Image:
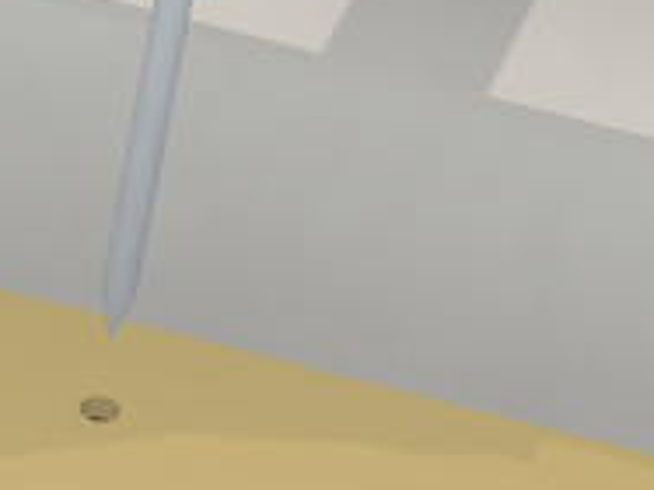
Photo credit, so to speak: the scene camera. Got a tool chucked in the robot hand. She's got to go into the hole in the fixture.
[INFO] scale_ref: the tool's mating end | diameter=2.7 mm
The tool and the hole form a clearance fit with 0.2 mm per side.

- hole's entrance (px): (99, 409)
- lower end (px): (110, 336)
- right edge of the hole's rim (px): (120, 411)
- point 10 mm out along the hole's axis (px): (114, 304)
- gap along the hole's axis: 7.0 mm
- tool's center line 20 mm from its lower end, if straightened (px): (142, 113)
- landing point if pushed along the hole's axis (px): (99, 409)
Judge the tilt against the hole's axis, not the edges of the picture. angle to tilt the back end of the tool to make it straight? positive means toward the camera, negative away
+7.2°
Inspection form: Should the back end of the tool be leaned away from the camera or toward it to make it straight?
The back end should be leaned 7.2° toward the camera.
